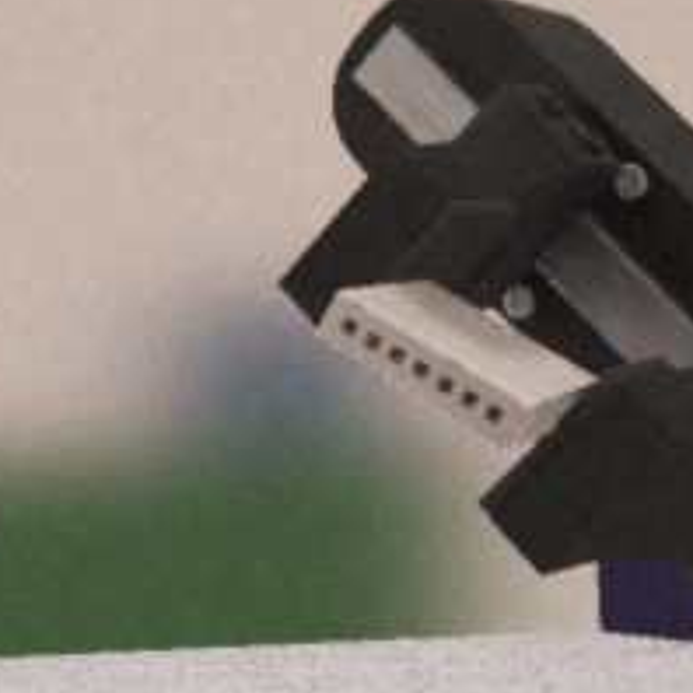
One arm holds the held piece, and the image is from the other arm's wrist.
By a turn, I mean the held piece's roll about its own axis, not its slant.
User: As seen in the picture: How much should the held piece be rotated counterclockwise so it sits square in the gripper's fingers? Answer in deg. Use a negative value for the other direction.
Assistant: -16
